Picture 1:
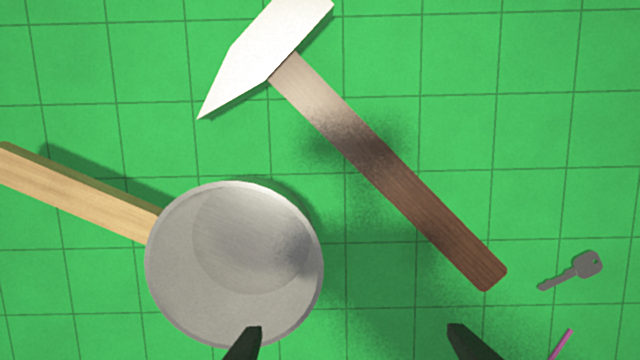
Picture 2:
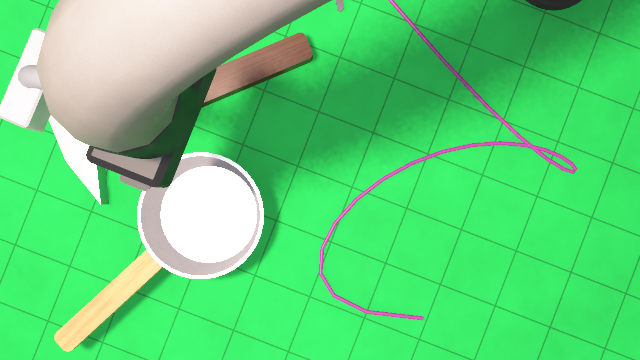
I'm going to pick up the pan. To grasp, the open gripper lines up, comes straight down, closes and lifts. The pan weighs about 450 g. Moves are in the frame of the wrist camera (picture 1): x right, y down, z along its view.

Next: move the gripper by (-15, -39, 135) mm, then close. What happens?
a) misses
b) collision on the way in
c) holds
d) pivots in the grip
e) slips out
d

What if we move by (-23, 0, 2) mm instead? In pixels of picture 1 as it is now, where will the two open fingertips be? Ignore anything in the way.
(196, 329) and (376, 326)
